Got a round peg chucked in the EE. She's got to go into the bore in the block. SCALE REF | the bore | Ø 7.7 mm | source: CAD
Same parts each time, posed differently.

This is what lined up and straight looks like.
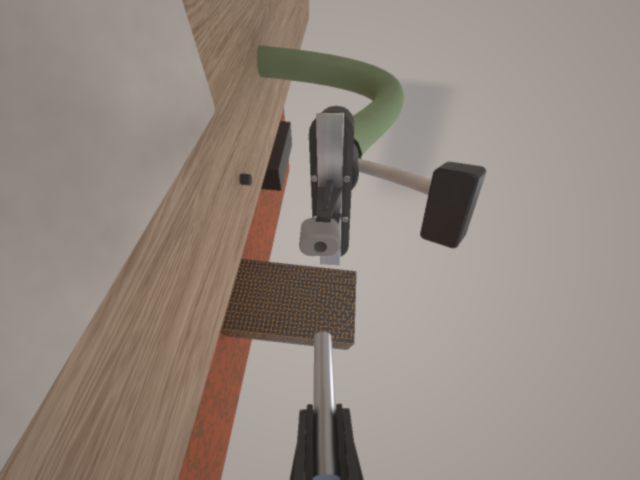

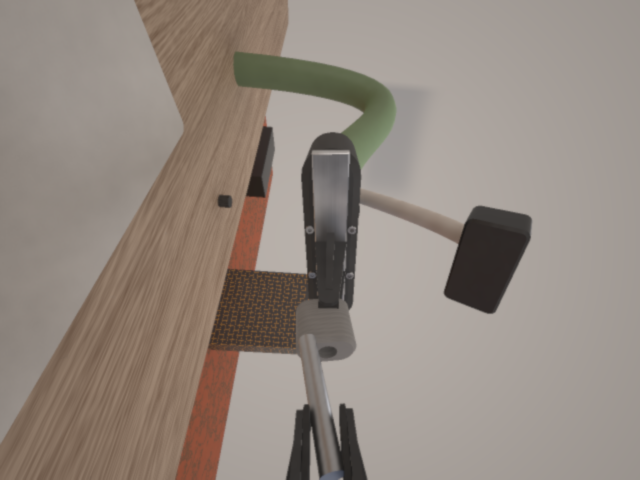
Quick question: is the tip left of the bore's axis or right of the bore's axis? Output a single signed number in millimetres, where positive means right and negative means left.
-7

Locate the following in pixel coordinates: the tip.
(307, 339)

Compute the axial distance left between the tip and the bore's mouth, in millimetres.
1 mm

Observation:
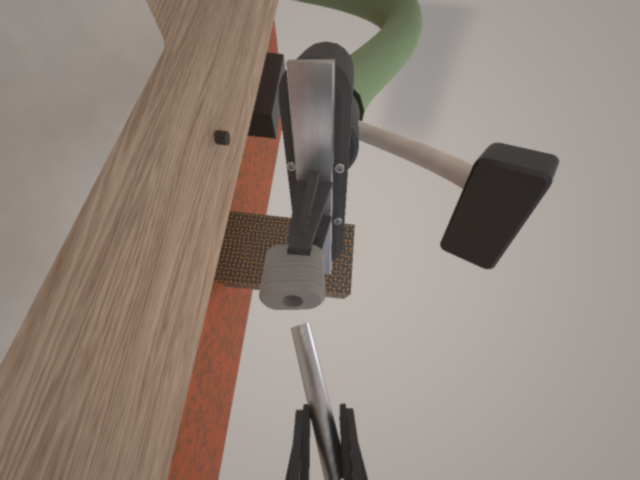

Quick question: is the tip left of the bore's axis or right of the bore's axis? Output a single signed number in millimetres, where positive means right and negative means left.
3

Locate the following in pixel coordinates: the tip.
(300, 325)

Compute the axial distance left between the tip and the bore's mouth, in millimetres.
10 mm

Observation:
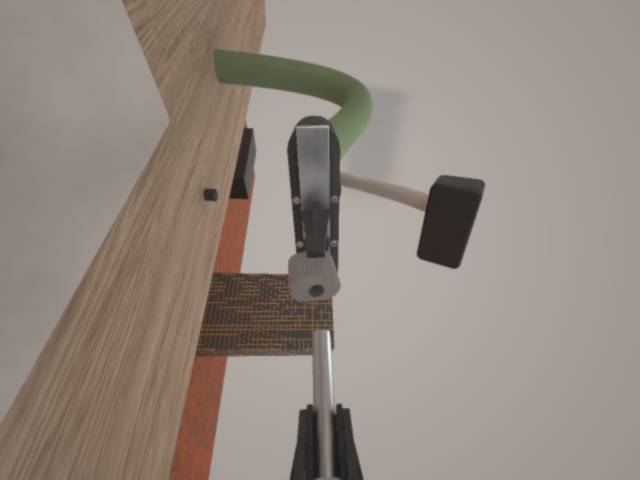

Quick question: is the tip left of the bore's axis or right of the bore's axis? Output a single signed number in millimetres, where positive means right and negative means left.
-1

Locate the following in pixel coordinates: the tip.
(321, 334)

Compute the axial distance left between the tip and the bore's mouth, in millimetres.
26 mm

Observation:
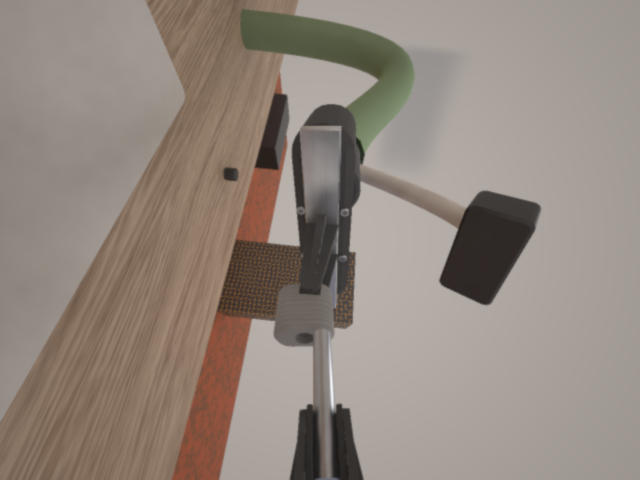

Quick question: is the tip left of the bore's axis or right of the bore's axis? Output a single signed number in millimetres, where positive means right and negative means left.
6

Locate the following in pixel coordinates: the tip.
(321, 334)

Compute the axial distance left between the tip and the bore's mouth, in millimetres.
3 mm

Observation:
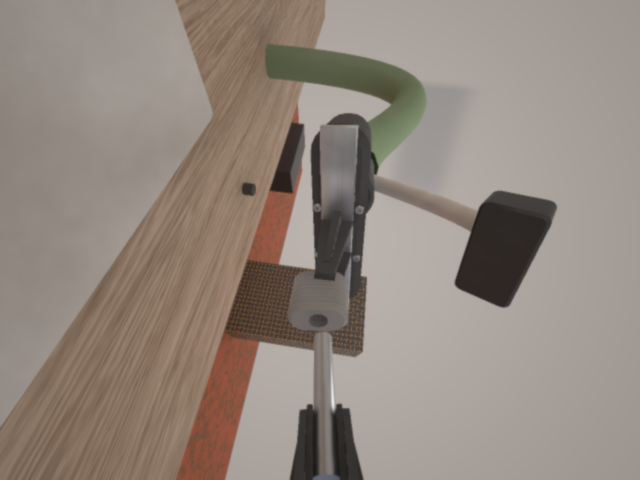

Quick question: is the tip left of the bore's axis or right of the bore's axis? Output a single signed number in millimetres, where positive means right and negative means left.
2

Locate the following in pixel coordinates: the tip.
(322, 337)

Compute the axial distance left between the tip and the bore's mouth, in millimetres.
7 mm
